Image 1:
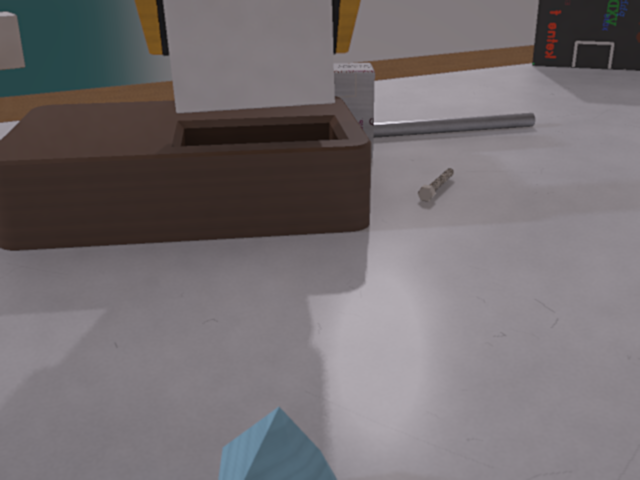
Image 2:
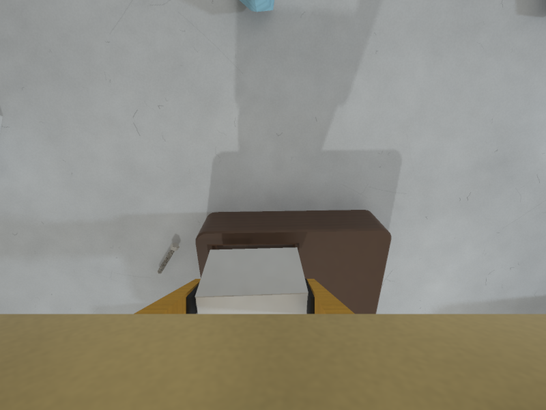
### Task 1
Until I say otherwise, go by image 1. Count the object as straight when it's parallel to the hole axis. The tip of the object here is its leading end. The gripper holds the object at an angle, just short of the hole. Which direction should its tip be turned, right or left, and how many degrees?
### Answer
Left, 2 degrees
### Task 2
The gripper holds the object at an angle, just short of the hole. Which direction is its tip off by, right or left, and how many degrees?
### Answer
Right, 2 degrees
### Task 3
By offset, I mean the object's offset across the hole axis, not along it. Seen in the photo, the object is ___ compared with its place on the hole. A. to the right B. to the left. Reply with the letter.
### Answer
B
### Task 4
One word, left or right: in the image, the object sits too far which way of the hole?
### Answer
left
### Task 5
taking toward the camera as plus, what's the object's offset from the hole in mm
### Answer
+7.7 mm
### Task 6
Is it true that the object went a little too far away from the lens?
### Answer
No
